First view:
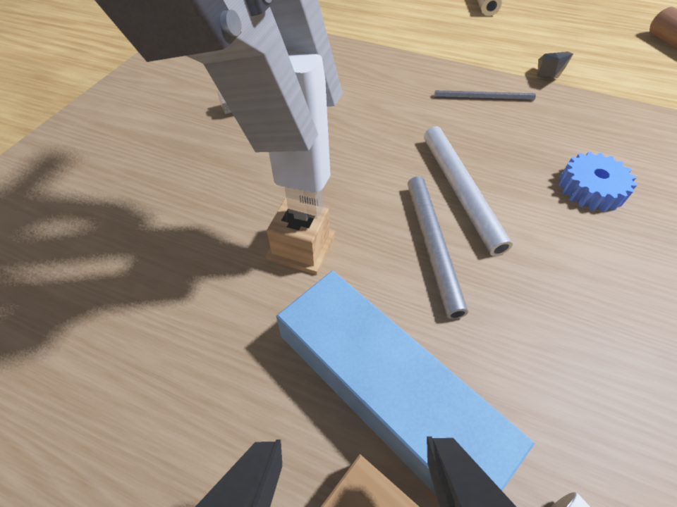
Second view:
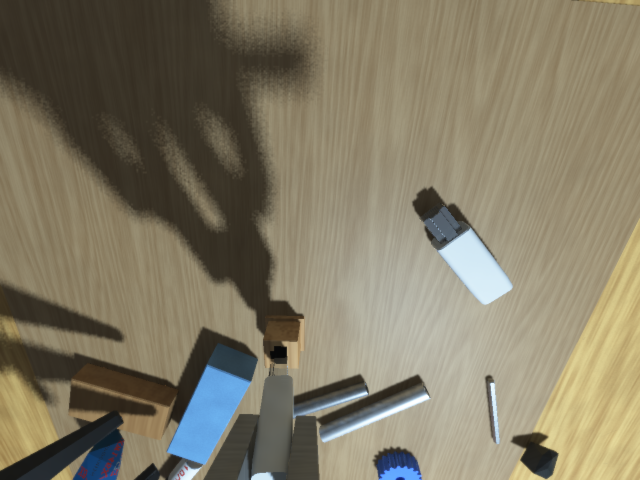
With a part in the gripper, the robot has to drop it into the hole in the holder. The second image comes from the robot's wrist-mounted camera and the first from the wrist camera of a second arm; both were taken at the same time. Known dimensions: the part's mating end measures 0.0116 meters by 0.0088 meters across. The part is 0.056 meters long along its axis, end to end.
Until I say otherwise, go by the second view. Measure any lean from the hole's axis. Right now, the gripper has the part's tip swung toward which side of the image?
Left

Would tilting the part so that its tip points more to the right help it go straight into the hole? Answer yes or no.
yes

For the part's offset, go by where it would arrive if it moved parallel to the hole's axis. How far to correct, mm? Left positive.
1 mm

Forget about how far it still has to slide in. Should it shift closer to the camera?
Yes

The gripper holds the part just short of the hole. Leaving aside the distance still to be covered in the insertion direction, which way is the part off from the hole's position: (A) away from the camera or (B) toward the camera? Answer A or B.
A

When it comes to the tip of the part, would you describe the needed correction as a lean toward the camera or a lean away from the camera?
Toward

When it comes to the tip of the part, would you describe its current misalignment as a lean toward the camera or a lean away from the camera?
Away

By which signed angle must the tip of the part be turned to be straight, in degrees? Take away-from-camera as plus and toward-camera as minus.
-5°
